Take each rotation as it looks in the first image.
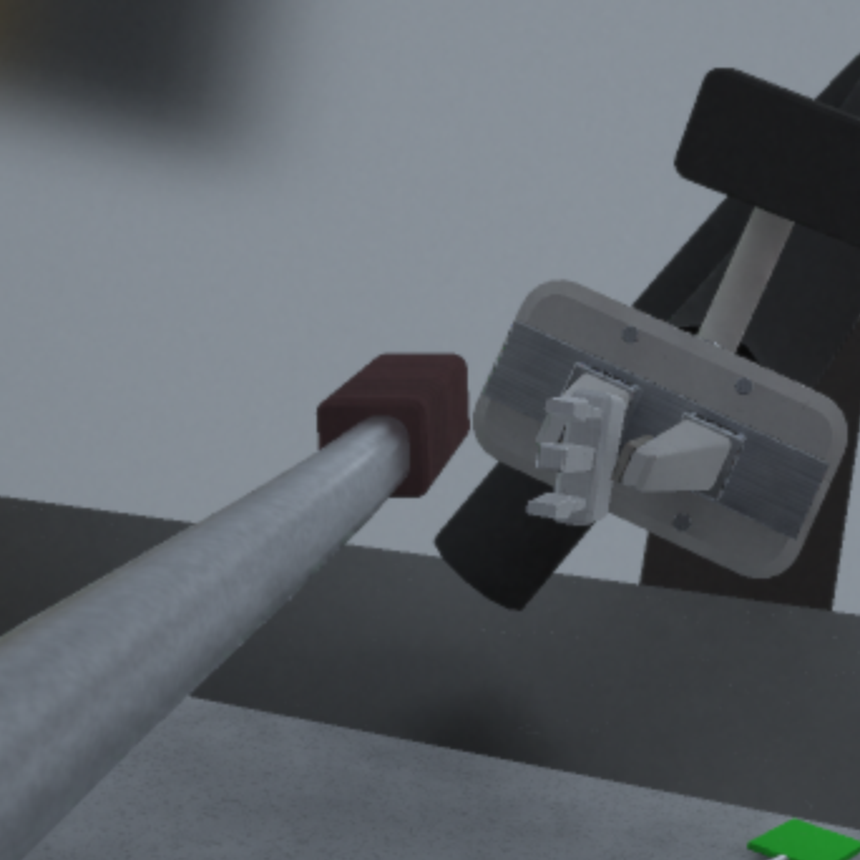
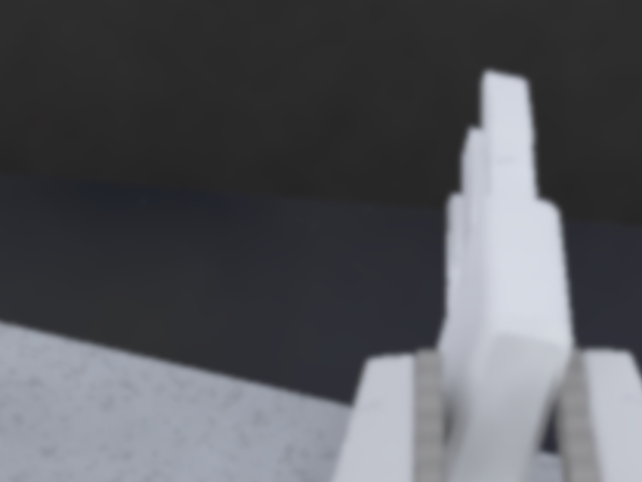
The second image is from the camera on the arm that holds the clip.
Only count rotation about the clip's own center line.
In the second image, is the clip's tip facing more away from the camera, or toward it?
away
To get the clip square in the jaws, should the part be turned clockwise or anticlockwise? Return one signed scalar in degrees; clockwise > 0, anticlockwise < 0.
15
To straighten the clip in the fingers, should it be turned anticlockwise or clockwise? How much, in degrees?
clockwise, 15°
